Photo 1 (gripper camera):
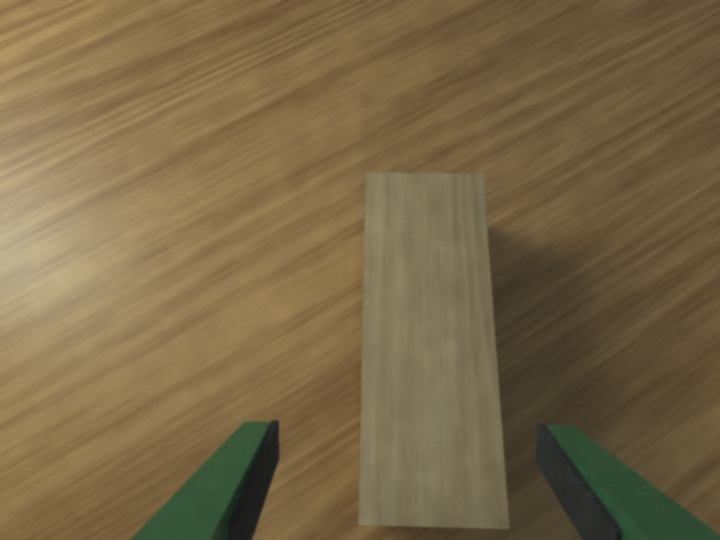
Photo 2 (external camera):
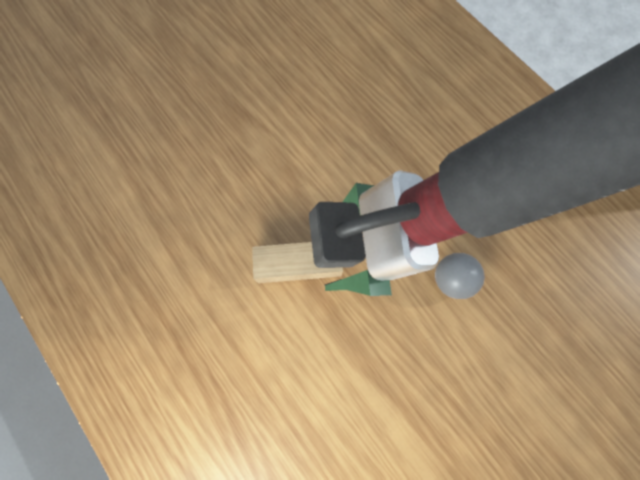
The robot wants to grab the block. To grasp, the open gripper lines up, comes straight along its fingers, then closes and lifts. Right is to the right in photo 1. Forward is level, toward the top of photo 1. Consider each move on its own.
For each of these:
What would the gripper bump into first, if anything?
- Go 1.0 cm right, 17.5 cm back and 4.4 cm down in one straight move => The ball
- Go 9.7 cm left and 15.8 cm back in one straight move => Nothing
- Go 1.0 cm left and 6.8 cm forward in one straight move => Nothing
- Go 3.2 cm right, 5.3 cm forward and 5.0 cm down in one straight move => The block
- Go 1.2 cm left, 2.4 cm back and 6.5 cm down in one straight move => The block
